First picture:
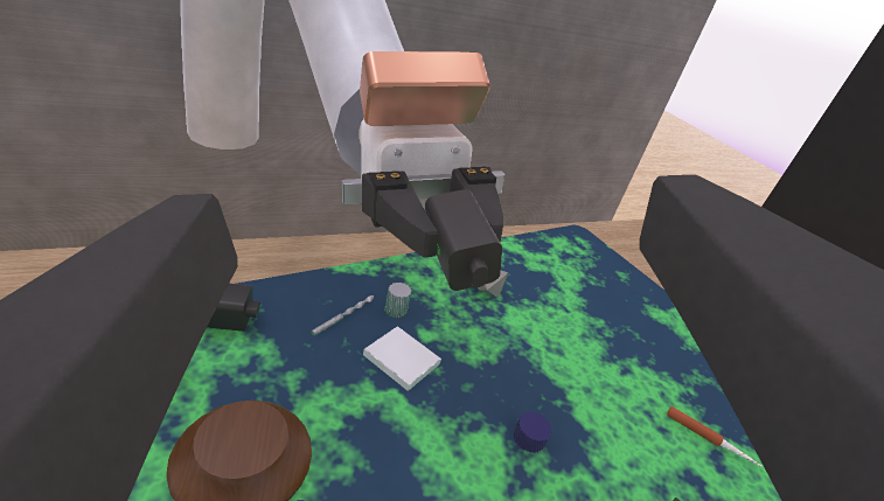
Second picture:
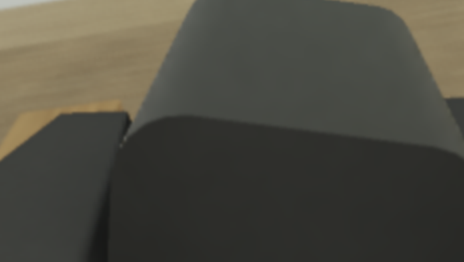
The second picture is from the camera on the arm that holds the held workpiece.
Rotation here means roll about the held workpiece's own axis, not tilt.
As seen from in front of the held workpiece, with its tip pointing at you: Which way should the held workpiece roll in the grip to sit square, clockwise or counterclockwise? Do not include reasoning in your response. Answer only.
clockwise
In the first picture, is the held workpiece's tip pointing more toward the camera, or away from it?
toward
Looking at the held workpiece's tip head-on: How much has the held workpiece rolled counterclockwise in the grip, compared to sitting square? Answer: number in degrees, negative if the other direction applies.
10
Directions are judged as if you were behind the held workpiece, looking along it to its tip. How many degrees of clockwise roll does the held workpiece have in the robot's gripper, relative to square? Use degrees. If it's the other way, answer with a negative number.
10
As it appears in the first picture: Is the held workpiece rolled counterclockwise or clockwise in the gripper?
counterclockwise
